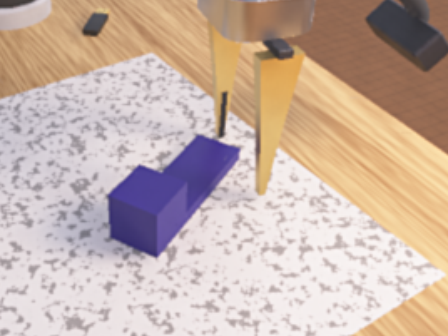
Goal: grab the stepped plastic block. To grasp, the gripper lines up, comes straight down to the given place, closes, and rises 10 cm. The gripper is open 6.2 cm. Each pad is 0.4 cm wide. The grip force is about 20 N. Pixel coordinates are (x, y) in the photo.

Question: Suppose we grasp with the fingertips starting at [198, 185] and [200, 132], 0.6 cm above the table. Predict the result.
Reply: A finger hits the stepped plastic block on the way in.
